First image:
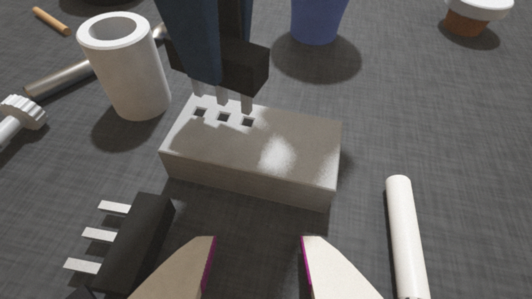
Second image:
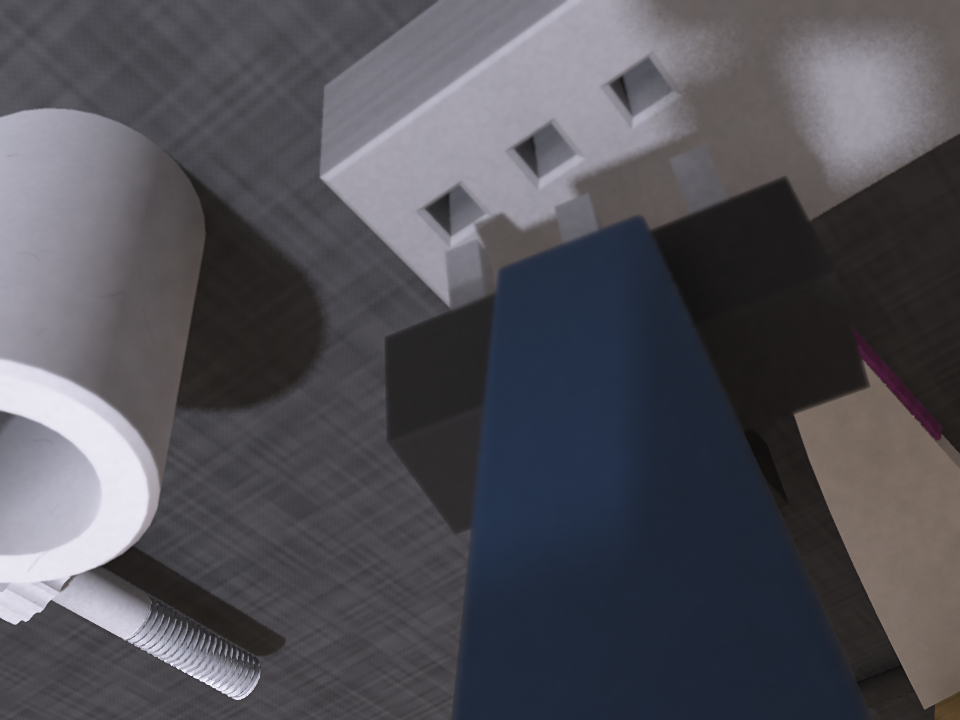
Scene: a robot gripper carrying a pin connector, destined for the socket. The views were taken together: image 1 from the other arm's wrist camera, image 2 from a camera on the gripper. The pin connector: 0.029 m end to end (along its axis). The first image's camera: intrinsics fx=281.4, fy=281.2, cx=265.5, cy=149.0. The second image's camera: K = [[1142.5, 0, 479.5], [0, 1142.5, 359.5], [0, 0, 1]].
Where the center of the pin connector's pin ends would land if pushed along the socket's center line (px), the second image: (563, 158)
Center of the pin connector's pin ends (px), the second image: (577, 213)
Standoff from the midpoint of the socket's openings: 10.6 mm

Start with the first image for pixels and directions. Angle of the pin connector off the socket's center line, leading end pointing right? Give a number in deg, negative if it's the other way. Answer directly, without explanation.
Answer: 0
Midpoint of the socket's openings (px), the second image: (545, 155)

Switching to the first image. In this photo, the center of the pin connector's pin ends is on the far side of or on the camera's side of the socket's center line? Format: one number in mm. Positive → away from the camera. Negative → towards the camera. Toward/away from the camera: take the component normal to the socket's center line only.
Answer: -1.9

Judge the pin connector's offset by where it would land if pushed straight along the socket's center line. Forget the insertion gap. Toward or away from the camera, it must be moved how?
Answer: Away from the camera
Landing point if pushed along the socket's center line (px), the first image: (224, 119)
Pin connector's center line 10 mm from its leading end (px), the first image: (220, 84)
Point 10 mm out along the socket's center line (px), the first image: (221, 100)
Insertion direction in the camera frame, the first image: [-0.04, 0.61, 0.80]

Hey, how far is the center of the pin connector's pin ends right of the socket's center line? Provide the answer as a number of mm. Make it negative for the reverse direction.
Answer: 0.6

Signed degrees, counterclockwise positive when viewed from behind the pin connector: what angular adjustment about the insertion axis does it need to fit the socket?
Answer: +12

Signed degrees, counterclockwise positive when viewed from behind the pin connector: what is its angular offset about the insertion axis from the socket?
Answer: -12
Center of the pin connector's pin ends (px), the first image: (222, 102)
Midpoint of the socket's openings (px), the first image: (223, 116)
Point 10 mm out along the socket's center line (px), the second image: (558, 207)

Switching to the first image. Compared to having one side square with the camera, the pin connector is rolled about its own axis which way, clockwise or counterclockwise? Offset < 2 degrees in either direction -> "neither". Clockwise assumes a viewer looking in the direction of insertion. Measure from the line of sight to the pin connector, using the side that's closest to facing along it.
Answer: Clockwise
